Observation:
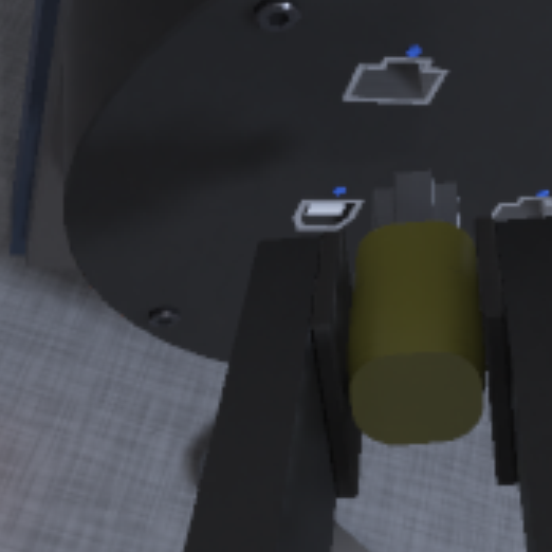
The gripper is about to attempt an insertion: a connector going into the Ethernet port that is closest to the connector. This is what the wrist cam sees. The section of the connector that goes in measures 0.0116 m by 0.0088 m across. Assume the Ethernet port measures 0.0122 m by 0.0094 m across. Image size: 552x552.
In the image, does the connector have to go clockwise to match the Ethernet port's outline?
Yes.
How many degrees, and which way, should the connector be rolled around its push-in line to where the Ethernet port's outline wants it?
21.8° clockwise.
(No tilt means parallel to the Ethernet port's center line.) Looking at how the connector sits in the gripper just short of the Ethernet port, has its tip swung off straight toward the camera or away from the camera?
Its tip has swung 32.5° away from the camera.
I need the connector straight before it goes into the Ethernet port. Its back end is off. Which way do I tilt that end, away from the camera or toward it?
Away from the camera.
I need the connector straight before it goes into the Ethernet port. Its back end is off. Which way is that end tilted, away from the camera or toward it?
Toward the camera.
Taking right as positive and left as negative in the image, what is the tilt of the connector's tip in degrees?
5.7°
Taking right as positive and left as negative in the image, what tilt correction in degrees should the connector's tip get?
-5.7°
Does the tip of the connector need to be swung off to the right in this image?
No.
